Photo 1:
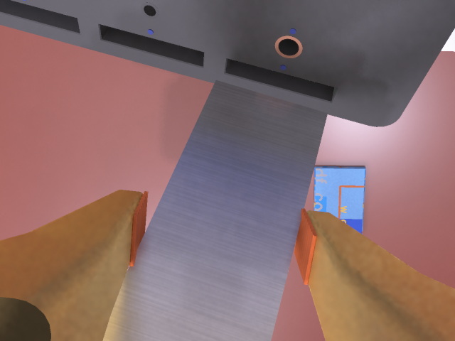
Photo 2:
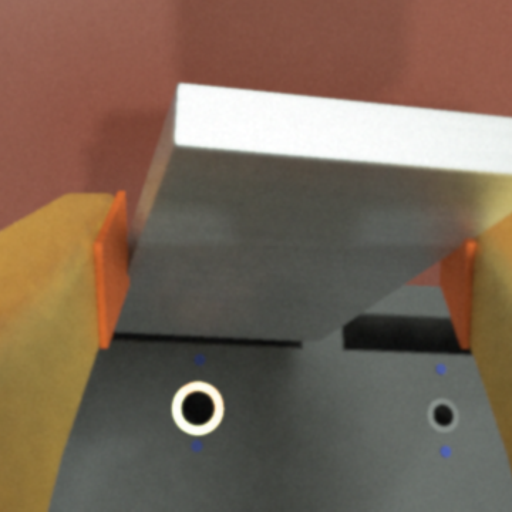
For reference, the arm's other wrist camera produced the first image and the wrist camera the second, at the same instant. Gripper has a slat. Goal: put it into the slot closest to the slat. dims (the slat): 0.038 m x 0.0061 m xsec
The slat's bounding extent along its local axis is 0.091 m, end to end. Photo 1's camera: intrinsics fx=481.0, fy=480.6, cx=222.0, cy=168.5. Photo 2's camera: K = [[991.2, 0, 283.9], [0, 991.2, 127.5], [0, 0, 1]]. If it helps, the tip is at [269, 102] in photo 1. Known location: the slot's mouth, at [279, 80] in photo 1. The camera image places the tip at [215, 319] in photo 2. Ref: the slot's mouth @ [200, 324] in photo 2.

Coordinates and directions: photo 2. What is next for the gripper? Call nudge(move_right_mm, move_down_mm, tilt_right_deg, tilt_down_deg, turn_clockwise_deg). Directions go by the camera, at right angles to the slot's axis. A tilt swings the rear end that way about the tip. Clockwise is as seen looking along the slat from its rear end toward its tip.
nudge(-1.0, -1.6, -2, -1, 0)

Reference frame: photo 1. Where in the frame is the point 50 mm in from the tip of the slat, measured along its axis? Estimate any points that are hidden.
[224, 228]

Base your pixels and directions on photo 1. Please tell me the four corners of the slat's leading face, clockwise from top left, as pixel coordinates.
[216, 79], [328, 112], [322, 124], [214, 92]

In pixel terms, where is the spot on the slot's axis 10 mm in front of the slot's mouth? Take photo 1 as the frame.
[273, 101]

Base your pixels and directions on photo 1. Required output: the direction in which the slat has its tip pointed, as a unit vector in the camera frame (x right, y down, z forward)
[0.30, -0.77, 0.57]

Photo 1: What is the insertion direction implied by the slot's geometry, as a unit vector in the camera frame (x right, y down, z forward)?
[0.27, -0.78, 0.56]

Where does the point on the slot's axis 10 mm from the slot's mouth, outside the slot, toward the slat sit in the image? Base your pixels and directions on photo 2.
[207, 313]

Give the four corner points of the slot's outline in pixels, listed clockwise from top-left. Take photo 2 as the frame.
[98, 301], [301, 311], [301, 347], [95, 338]

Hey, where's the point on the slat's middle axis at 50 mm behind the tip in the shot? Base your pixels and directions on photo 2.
[278, 244]

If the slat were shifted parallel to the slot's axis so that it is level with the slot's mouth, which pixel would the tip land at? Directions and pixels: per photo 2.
[205, 333]

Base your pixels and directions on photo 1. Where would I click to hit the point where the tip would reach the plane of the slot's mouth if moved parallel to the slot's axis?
[277, 76]
